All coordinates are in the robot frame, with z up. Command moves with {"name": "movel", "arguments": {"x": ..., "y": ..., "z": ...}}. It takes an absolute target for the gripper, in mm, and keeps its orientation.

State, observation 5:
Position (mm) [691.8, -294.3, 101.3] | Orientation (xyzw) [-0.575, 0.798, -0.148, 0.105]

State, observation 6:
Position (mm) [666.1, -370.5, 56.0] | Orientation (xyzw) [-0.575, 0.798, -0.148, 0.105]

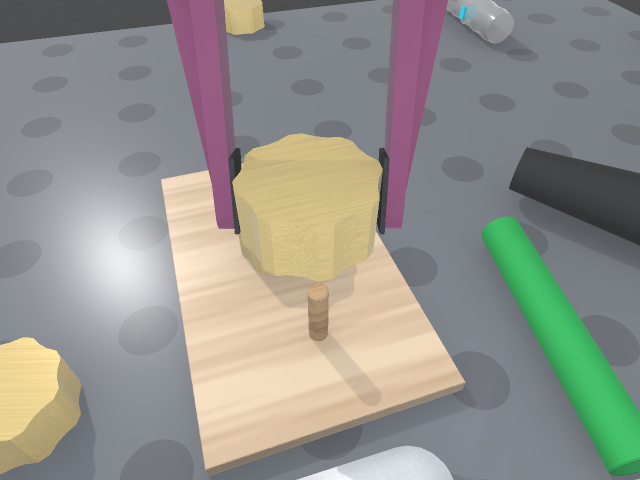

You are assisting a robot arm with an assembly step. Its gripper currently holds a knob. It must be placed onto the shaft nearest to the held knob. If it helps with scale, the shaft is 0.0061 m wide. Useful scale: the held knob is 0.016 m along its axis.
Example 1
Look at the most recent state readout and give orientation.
[-0.575, 0.798, -0.148, 0.105]

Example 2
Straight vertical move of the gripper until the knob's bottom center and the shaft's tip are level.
{"name": "movel", "arguments": {"x": 666.1, "y": -370.5, "z": 29.0}}

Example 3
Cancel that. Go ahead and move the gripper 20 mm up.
{"name": "movel", "arguments": {"x": 666.1, "y": -370.5, "z": 76.0}}
